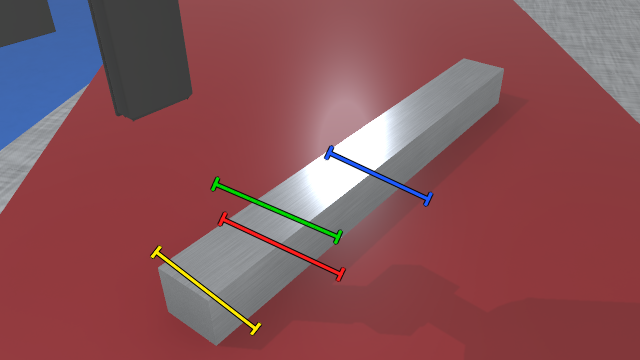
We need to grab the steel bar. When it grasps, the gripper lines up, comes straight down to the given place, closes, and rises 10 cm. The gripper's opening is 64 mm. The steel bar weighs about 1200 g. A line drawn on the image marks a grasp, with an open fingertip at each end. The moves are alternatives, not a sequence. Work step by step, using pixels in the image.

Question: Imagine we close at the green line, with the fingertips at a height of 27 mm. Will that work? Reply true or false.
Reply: Open fingertips: [215, 183] and [338, 237]
Way in: clear.
Between the pads: nothing. They close 4 mm short of it.
Answer: false

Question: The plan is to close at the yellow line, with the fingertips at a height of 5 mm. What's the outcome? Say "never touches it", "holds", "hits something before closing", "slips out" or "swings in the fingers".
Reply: Open fingertips: [156, 251] and [255, 328]
Way in: clear.
The fingers overlap it by 19 mm from their tips.
Width at the pads: 27 mm
Once gripped, the pads press on it head-on.
Weight: about 1200 g
Center of mass: [373, 163], 109 mm horizontally from the middle of where it's gripped
That's more twist than the pads can resist.
Answer: swings in the fingers
